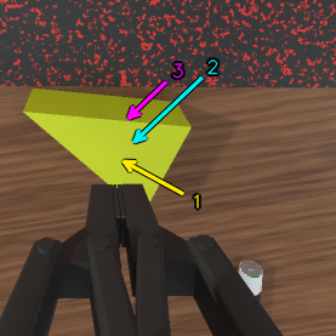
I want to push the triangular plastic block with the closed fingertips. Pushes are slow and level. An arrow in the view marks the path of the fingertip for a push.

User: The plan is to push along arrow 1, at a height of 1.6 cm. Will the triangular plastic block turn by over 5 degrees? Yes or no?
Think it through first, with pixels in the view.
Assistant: The push goes from (182, 193) to (124, 161).
In the view, it goes mostly left.
The center of mass is at (117, 136).
The push's line passes below the center of mass.
Pushing left, below the center of mass, turns it clockwise.
Answer: Yes
